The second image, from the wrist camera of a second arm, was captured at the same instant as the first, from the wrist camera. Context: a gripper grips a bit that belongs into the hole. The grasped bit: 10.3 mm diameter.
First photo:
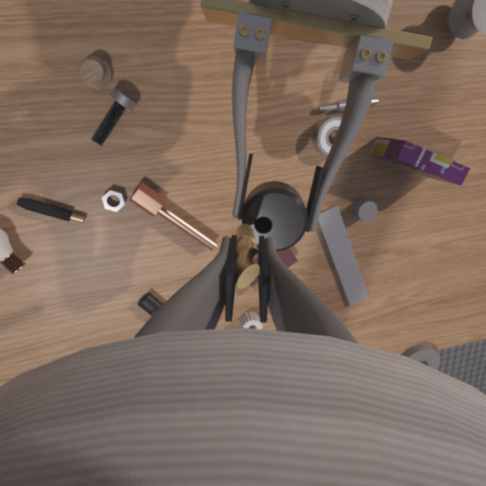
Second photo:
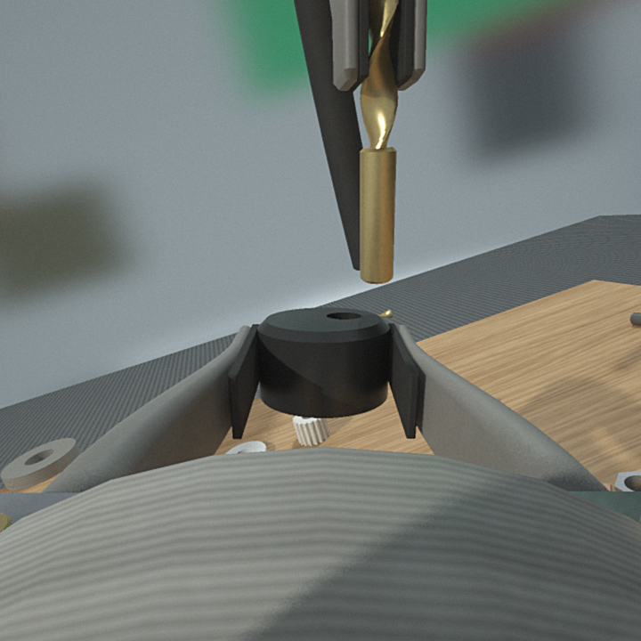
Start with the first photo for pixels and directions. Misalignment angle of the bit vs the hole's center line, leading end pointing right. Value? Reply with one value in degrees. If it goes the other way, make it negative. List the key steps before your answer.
Leading end at [244, 232]
50 mm back along its center line: [246, 251]
If it were straight, that would be at [239, 270]
The difference has a component of 5.7 px right
At about 2.27 px/mm, that's 5.7 / 2.27 = 2.5 mm
Its back end leans asin(2.5 / 50) = 3° that way, so its leading end points left
Final answer: -3

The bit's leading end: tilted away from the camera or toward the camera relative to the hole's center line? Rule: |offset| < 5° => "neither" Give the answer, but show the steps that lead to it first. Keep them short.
If it were straight, the bit would be seen about 20° from end-on
It's seen about 10° from end-on
Its back end leans 20 - 10 = 10° toward the camera, so its leading end points away from the camera
Final answer: Away

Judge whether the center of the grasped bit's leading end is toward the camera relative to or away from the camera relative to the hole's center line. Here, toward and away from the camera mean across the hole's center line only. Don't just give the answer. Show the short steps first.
The first photo: leading end at [244, 232], hole at [263, 225]
The second photo: leading end at [376, 280], hole at [343, 315]
Let g be the gap along the axis, d the offset away from the first photo's camera, and s the offset to the right in the first photo
s ≈ -10.6 mm
In the first photo it looks 4.1 mm out along the axis: 0.32 g + 0.95 d + 0.08 s = 4.1
In the second photo it looks 11.3 mm out along the axis: 0.98 g + 0.2 d - 0.03 s = 11.3
Solving: g = 10.9 mm, d = 1.5 mm
Final answer: Away
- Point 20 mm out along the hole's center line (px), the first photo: [263, 236]
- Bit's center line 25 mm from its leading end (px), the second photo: [377, 198]
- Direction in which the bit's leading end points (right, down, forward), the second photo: [0.03, 0.92, 0.39]
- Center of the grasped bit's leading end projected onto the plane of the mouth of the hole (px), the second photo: [375, 313]
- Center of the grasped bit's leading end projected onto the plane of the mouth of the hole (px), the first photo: [245, 226]
